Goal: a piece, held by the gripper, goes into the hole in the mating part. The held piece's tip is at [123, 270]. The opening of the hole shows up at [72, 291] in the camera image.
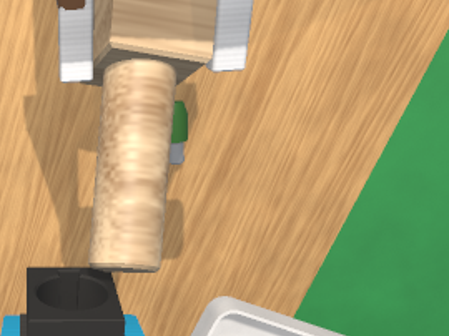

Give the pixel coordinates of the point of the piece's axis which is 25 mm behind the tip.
[130, 183]
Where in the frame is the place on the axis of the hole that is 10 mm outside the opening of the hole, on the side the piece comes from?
[73, 260]
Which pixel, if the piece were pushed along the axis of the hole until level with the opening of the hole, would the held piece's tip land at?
[121, 289]
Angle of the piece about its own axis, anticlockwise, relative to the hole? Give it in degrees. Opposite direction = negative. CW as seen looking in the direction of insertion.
10
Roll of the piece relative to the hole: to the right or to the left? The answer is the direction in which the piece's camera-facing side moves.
right
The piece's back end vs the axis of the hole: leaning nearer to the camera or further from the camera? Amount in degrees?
31 degrees further
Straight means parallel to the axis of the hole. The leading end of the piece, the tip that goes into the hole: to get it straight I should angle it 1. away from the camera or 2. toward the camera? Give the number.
1
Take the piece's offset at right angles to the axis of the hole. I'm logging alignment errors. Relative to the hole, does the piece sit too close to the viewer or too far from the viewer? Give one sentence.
It sits too far from the viewer.
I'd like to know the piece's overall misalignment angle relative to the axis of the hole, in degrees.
31
